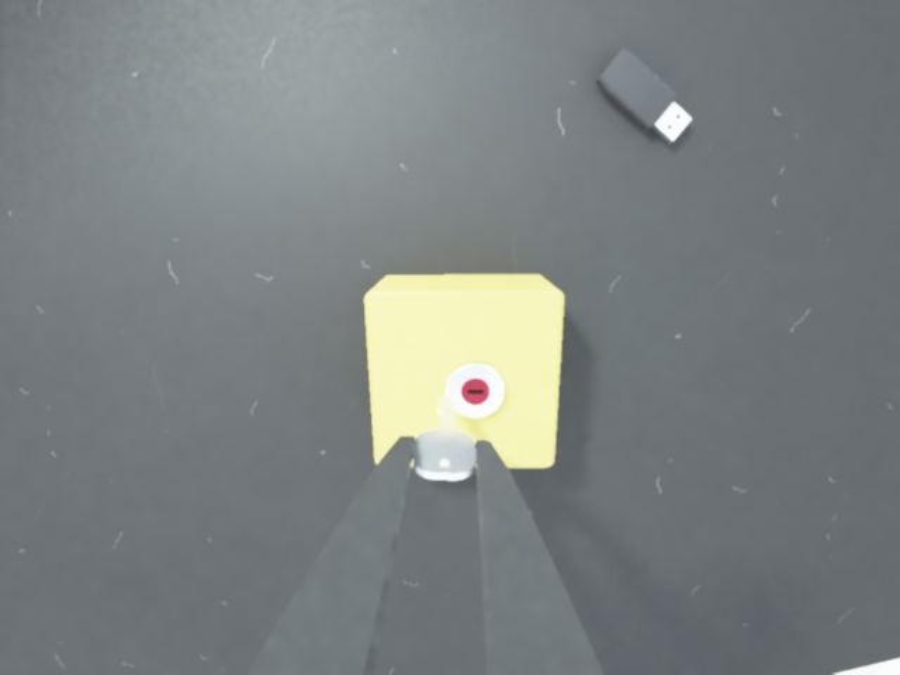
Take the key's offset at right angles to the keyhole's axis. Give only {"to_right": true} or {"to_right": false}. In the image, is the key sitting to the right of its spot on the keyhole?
{"to_right": false}
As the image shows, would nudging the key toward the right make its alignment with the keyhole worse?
No
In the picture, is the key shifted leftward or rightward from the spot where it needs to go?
It's shifted leftward.
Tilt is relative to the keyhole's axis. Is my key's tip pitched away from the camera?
No.
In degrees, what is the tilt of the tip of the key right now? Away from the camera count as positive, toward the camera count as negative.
-12°
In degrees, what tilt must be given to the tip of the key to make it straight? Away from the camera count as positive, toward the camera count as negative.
+12°
